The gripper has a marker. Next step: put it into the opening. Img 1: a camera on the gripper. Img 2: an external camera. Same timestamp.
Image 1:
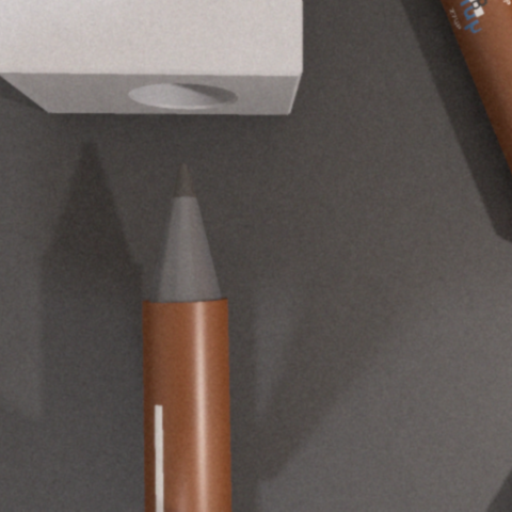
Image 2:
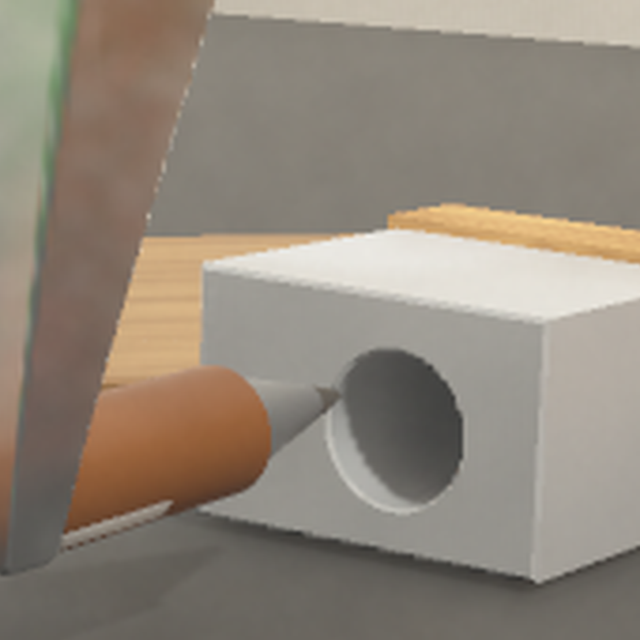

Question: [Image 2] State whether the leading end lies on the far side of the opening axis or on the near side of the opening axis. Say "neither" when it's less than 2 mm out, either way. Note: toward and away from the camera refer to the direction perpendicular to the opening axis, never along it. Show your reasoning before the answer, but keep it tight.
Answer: Image 2: leading end at [335, 395], opening at [393, 431]
Image 1: leading end at [183, 164], opening at [184, 97]
Let g be the gap along the axis, d the offset away from image 2's camera, and s the offset downward in image 2
s ≈ -5.6 mm
In image 2 it looks 5.2 mm out along the axis: 0.58 g + 0.82 d + 0.01 s = 5.2
In image 1 it looks 11.2 mm out along the axis: 0.97 g + 0.1 d + 0.21 s = 11.2
Solving: g = 13.0 mm, d = -2.8 mm
Answer: near side

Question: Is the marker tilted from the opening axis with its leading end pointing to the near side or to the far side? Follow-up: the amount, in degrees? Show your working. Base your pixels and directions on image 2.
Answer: If it were straight, the marker would be seen about 36° from end-on
It's seen about 35° from end-on
Its back end leans 36 - 35 = 1° to the near side, so its leading end points to the far side
Answer: 1° to the far side
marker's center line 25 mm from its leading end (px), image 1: [185, 313]
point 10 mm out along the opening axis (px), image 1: [183, 152]
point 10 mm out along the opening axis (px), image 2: [344, 444]
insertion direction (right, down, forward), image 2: [0.48, -0.20, 0.86]
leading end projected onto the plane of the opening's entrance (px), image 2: [400, 379]
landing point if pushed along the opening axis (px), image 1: [184, 88]
